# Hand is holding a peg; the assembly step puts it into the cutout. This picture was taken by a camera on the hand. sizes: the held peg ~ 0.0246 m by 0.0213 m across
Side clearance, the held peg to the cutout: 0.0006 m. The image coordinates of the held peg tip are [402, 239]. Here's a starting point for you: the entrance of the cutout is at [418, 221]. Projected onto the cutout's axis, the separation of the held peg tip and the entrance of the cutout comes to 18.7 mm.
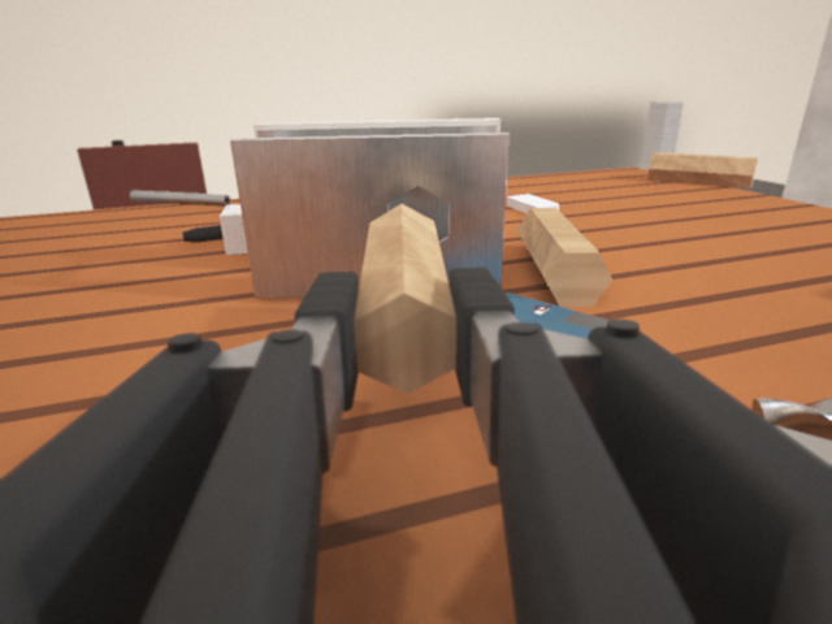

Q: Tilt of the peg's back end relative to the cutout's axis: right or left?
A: Right

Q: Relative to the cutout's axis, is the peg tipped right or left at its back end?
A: Right

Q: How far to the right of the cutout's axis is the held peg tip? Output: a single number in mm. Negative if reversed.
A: -5

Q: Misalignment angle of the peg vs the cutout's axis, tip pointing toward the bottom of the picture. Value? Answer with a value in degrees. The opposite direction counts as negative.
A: -2

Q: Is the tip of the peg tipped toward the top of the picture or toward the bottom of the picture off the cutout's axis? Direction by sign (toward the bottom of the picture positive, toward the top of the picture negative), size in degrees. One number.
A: -2

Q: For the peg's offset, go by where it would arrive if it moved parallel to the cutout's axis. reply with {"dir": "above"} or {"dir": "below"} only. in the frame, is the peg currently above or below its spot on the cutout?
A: {"dir": "below"}

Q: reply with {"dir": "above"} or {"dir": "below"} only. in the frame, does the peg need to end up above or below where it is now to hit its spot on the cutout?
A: {"dir": "above"}
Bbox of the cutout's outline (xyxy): [387, 187, 448, 252]
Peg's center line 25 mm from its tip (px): [403, 265]
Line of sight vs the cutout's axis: 14°
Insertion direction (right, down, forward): [0.01, -0.41, 0.91]
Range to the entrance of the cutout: 19.5 cm
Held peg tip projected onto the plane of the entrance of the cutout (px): [404, 225]
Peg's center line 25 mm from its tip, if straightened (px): [399, 263]
